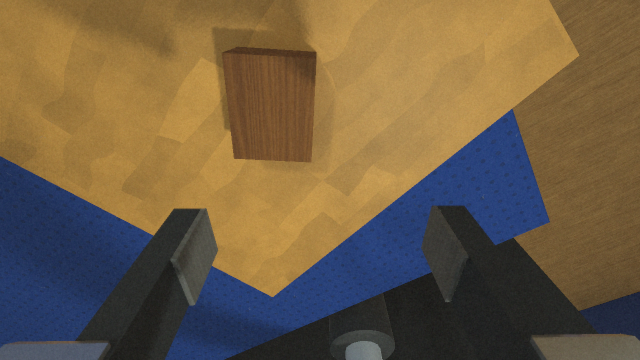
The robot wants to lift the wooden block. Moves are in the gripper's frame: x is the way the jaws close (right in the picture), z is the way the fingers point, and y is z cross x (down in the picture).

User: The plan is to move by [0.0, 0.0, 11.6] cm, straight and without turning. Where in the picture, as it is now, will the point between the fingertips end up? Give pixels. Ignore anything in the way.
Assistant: [318, 116]

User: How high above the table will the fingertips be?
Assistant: 3.2 cm

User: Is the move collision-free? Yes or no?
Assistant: No

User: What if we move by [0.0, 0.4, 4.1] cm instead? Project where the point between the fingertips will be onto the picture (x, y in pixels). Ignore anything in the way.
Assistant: [318, 174]

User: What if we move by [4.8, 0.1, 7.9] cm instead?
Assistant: [402, 137]

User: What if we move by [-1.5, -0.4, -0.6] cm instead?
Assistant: [268, 233]

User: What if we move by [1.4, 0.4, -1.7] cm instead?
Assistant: [369, 278]
